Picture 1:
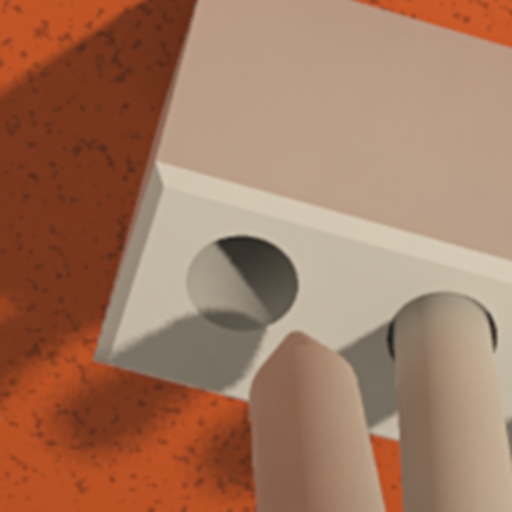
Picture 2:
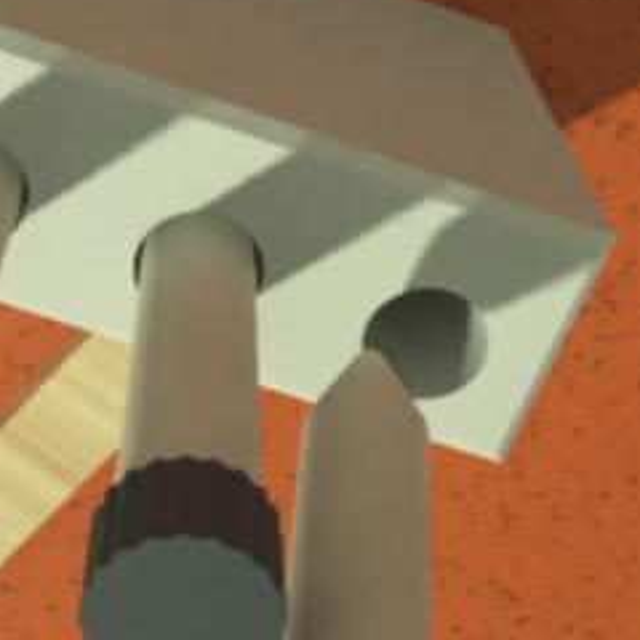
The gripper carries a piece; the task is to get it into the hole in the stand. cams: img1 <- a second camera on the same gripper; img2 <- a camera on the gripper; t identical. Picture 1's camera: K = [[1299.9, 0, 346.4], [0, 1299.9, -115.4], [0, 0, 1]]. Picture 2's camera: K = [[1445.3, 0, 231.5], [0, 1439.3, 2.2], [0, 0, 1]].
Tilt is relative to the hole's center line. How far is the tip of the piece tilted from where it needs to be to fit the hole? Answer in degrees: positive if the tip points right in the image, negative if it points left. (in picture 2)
+8.1°

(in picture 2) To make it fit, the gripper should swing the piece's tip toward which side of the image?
Left

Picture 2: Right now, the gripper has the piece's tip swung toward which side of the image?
Right

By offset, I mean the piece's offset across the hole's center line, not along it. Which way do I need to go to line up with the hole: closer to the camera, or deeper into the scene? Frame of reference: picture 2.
Deeper into the scene.

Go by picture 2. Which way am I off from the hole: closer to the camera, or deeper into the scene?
Closer to the camera.

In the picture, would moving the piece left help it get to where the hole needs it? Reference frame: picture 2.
No

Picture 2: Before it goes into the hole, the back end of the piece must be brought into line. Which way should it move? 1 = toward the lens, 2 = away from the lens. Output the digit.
1

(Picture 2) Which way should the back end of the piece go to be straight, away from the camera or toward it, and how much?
Toward the camera, 5.7 degrees.

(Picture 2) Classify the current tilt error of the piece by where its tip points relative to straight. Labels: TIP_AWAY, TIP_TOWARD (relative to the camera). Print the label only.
TIP_TOWARD
